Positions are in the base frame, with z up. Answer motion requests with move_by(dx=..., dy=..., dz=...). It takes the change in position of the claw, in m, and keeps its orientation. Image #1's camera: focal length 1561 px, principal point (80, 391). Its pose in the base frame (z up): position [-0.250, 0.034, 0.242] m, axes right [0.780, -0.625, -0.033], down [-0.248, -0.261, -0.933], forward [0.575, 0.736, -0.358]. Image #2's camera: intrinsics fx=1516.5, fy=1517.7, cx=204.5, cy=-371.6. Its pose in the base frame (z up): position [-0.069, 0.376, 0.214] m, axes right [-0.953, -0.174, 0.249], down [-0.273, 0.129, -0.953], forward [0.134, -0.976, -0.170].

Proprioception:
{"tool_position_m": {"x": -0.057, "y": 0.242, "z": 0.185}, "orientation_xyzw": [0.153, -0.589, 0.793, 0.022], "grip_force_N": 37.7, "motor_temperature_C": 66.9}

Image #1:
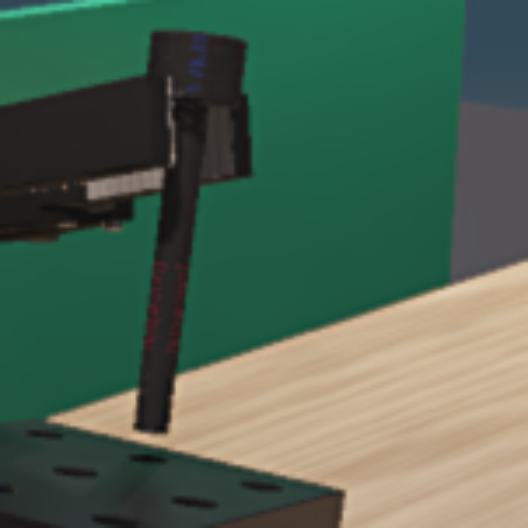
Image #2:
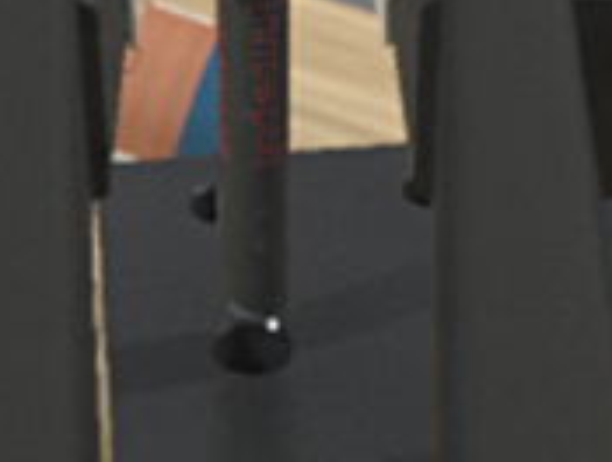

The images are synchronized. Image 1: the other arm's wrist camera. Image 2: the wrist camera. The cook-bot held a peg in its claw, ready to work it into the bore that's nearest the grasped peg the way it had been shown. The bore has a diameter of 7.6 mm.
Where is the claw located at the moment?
{"x": -0.057, "y": 0.242, "z": 0.185}
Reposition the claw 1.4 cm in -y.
move_by(dx=0.000, dy=-0.014, dz=0.000)
